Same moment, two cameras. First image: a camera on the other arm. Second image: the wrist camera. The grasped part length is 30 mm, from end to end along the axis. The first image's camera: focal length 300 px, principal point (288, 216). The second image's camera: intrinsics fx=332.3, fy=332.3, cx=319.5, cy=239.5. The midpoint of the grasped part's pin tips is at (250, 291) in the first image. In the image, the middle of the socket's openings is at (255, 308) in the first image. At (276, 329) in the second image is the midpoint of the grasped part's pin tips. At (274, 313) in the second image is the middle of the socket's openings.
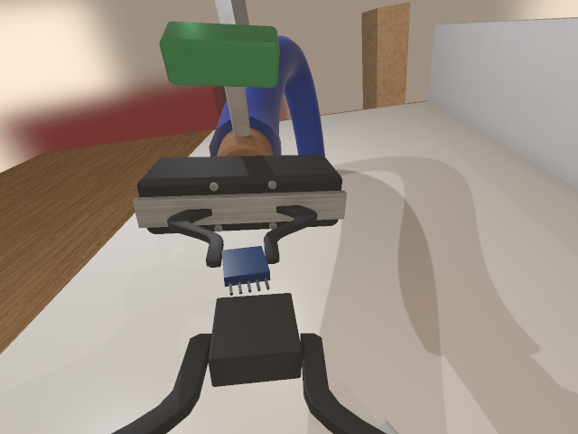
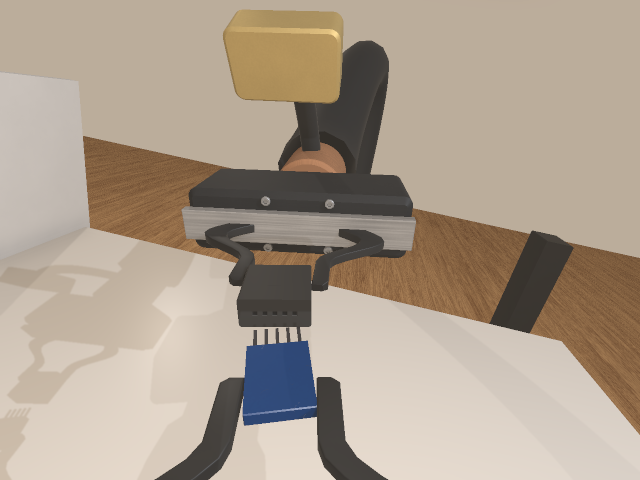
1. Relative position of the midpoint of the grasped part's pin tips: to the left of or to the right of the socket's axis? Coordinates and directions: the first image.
Left

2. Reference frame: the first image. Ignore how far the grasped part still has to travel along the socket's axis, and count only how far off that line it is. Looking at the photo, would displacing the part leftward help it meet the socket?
No

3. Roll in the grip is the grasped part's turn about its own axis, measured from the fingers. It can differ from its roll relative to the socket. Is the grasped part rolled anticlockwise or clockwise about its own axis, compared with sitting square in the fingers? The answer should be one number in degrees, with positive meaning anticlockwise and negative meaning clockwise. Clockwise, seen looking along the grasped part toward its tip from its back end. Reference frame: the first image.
-0.2

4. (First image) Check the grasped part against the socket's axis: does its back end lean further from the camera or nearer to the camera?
Further

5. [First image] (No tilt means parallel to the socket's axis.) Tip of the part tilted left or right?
Right

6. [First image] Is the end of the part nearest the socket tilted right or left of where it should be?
right
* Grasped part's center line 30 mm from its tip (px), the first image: (242, 252)
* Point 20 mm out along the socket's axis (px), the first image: (254, 273)
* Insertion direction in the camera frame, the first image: [0.12, 0.45, -0.88]
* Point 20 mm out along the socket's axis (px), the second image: (267, 356)
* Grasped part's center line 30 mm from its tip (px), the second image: (280, 415)
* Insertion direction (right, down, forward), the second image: [-0.02, -0.43, 0.90]
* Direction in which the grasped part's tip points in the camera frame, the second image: [-0.14, -0.48, 0.86]
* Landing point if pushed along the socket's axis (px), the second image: (279, 312)
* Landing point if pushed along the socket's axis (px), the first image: (250, 307)

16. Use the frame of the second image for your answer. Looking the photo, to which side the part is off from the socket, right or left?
Right

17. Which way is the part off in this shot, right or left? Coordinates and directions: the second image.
It's off to the right.

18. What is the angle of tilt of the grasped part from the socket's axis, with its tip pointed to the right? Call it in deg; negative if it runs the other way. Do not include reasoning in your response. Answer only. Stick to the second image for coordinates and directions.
-7.4

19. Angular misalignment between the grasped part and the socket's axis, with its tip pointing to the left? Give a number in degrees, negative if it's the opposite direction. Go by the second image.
7.4

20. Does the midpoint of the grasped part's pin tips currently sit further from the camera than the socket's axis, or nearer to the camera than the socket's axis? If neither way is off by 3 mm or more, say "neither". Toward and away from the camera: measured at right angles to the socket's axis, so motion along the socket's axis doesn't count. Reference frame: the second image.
neither
